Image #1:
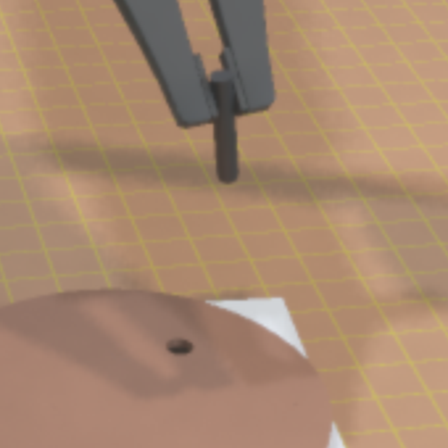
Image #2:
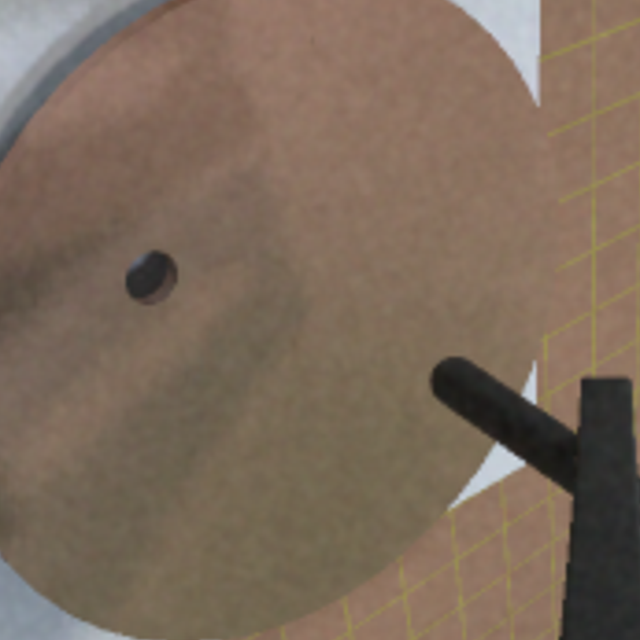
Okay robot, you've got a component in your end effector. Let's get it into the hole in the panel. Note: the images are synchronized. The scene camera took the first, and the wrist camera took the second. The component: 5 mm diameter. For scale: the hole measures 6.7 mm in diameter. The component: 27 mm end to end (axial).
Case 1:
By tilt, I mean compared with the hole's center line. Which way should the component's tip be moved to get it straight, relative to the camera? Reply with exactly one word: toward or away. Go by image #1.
toward

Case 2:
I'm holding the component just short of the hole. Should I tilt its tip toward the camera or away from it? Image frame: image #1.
Toward the camera.

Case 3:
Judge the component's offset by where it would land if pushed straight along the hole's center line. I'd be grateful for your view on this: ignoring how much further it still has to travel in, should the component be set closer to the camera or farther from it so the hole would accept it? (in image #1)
farther

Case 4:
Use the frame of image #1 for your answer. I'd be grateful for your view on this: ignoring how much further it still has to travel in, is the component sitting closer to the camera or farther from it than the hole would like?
closer

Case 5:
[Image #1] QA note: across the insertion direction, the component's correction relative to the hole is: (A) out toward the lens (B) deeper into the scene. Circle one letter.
B

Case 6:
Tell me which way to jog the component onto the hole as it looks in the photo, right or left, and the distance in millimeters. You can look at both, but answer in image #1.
Left, 8 millimeters

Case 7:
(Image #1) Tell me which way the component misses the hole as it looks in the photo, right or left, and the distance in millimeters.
Right, 8 millimeters

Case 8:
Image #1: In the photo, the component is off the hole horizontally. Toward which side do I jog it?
The left side

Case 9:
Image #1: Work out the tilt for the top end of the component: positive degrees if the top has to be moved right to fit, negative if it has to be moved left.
+8°

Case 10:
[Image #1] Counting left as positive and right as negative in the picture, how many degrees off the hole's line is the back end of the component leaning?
8°

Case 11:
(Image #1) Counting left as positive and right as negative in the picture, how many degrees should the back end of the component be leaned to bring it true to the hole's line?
-8°
